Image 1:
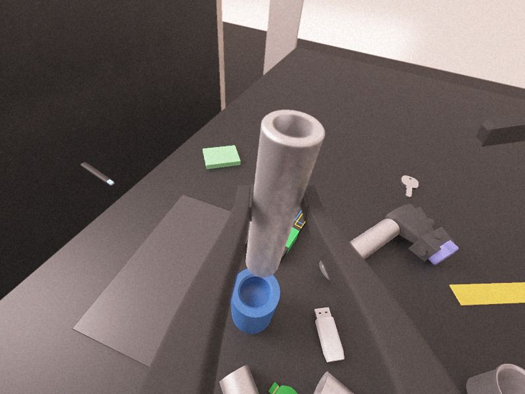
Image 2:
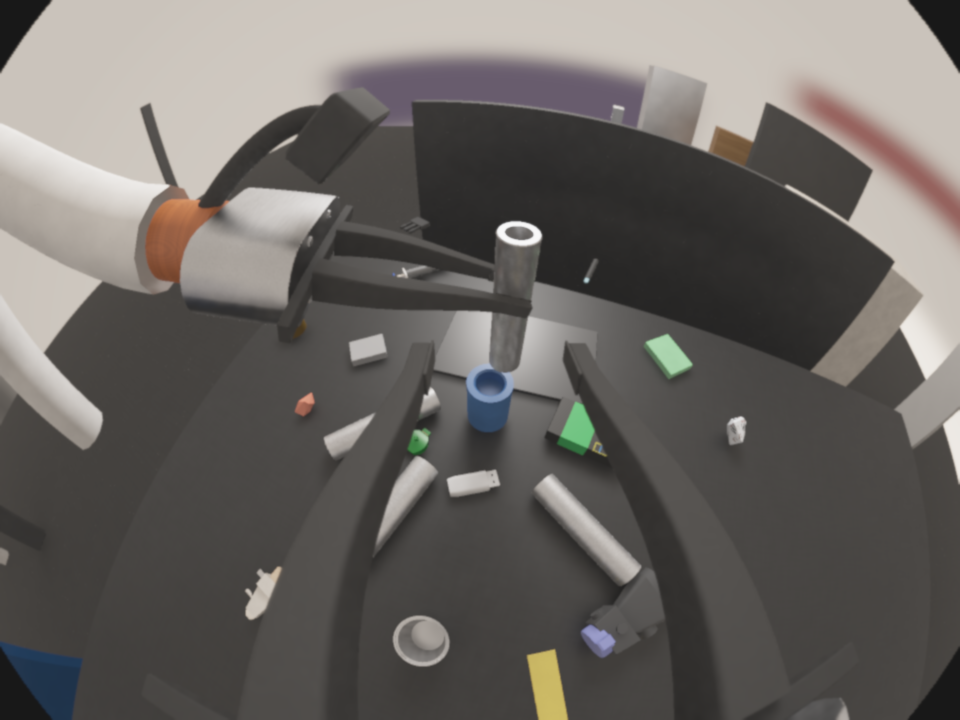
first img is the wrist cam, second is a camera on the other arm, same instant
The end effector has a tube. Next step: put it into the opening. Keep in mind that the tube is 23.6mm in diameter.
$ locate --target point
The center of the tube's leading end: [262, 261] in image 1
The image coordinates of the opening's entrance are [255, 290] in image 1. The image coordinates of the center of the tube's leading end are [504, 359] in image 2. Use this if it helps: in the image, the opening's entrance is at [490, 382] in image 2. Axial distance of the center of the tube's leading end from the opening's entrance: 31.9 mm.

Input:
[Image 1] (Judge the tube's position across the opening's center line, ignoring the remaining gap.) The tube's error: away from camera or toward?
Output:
Away from the camera.

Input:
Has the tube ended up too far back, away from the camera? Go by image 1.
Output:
Yes

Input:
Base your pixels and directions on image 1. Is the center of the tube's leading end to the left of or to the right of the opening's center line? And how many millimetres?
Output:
1 mm right
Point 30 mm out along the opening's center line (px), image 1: [258, 274]
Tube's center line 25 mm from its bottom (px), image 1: [266, 243]
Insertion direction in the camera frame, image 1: [-0.09, 0.66, 0.74]
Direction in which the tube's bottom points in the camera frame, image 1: [-0.11, 0.66, 0.74]
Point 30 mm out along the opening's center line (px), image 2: [491, 359]
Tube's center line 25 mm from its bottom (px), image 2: [507, 337]
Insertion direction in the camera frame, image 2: [-0.02, 0.62, 0.78]
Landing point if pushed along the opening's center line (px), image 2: [501, 384]
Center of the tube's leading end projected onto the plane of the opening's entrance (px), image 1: [259, 279]

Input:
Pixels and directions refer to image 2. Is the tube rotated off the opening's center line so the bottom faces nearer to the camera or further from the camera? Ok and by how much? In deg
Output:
1° further
